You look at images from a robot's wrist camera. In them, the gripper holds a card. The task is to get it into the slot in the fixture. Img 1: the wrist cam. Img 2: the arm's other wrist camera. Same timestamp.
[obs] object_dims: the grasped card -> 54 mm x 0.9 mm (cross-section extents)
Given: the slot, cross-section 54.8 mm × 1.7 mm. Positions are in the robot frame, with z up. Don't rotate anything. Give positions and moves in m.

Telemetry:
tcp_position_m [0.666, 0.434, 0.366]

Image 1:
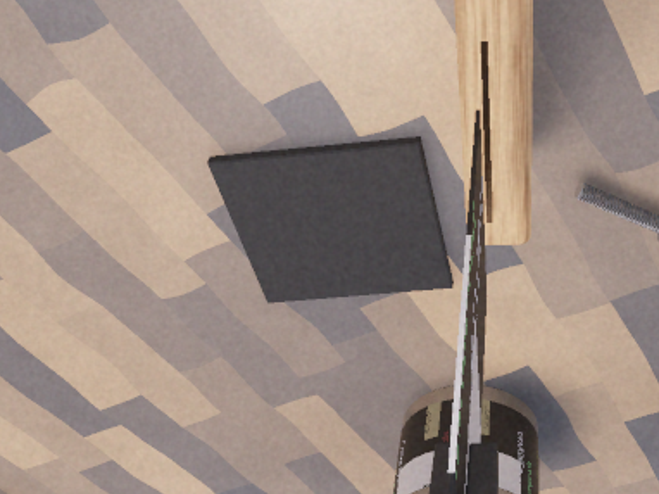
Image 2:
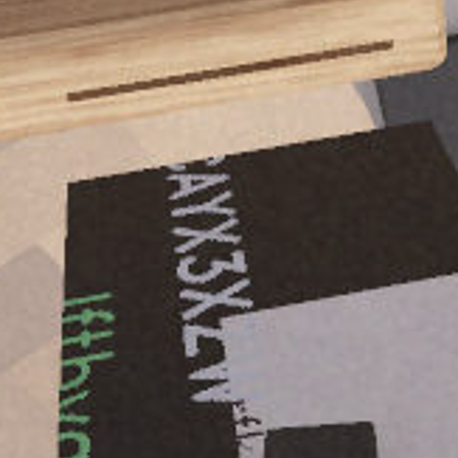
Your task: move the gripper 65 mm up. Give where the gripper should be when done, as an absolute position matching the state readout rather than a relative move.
[0.666, 0.434, 0.431]
